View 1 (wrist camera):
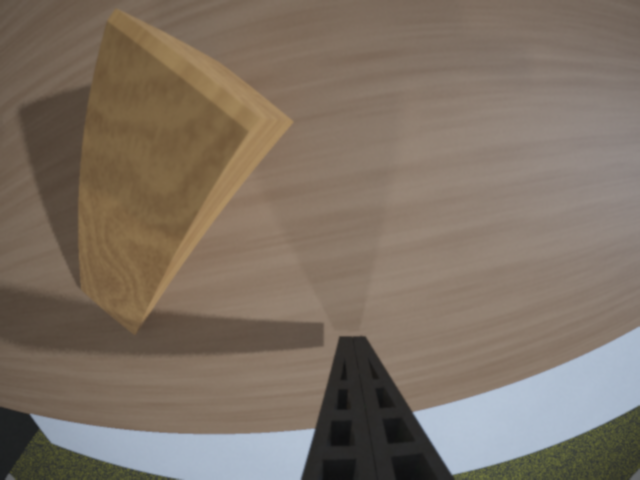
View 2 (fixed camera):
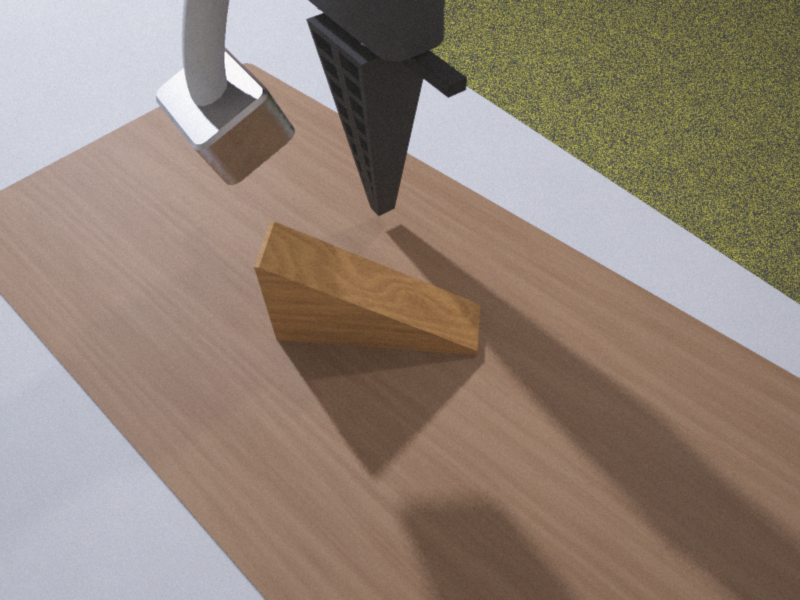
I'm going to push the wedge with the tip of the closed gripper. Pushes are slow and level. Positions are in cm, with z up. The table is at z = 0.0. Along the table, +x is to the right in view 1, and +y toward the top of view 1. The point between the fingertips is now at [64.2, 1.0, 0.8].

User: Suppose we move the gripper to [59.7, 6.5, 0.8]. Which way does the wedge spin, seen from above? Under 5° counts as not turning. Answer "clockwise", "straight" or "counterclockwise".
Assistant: counterclockwise
